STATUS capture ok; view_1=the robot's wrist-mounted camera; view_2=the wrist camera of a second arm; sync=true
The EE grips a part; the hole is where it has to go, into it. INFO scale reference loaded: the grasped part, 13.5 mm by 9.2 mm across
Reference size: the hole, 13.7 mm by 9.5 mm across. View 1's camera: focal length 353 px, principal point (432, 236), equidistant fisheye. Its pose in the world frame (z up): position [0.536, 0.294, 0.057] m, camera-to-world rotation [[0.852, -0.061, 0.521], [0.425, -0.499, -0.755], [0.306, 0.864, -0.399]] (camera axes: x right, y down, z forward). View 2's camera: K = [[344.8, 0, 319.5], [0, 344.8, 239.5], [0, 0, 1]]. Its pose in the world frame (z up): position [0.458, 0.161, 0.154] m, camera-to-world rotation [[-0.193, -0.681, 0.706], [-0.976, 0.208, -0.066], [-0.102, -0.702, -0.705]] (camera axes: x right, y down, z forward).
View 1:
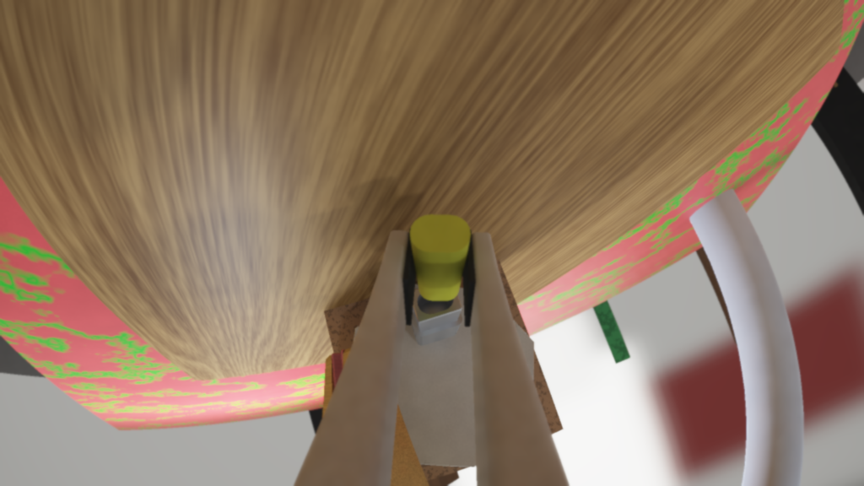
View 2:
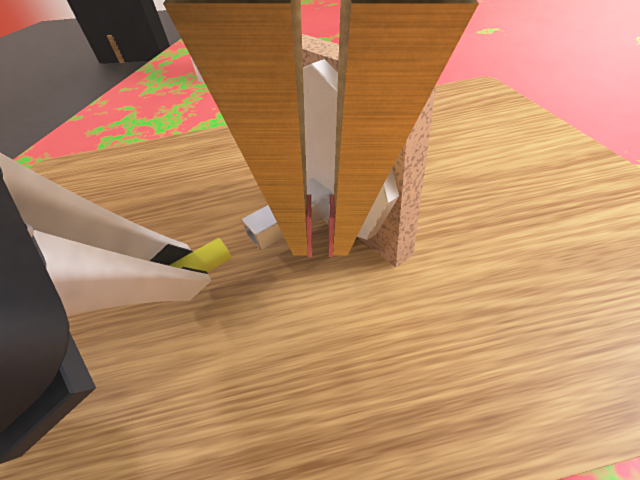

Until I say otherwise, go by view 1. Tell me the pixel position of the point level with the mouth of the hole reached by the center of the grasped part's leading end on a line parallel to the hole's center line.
(437, 299)
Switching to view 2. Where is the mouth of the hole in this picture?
(250, 234)
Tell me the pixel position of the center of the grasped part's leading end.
(225, 247)
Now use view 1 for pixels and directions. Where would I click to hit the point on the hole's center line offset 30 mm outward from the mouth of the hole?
(437, 273)
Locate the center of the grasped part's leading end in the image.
(439, 287)
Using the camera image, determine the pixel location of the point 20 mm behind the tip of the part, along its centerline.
(439, 266)
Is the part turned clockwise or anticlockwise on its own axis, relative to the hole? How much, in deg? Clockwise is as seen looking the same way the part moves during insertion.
20° clockwise
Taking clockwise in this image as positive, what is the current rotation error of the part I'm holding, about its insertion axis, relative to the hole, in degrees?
+20°
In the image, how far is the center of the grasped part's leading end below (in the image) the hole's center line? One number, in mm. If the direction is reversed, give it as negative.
-0.3
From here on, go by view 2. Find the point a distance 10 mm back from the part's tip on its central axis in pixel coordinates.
(208, 257)
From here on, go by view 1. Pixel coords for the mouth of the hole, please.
(435, 300)
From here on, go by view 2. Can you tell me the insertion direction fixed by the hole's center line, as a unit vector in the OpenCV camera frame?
[0.80, -0.48, 0.37]
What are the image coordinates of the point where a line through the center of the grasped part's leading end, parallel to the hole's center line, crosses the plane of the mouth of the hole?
(250, 234)
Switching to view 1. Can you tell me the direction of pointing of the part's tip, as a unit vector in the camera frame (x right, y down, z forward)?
[0.01, 0.42, 0.91]
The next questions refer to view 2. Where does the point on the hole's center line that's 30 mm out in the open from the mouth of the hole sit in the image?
(200, 262)
